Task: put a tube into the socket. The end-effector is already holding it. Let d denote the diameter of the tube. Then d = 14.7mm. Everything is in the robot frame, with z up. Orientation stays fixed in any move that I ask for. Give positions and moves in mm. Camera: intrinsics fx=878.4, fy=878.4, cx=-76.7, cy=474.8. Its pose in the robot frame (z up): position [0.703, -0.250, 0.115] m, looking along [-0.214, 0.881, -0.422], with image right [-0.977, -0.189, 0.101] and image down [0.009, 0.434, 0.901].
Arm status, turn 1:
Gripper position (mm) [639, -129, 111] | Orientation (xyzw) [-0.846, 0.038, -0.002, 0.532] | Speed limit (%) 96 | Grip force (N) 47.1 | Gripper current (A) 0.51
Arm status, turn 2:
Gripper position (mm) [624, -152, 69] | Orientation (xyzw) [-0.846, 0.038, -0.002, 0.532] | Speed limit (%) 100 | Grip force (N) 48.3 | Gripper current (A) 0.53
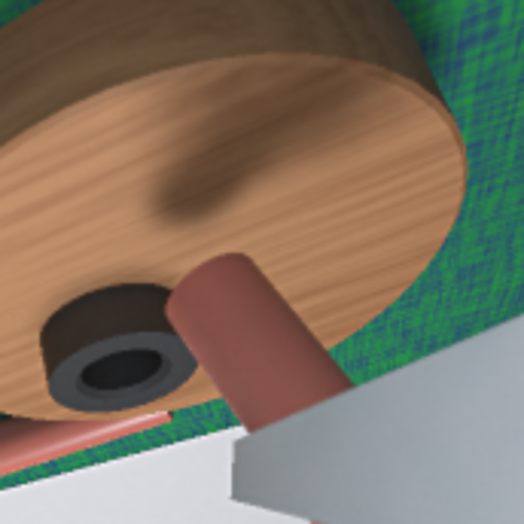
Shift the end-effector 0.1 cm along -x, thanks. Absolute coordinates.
[623, -152, 69]
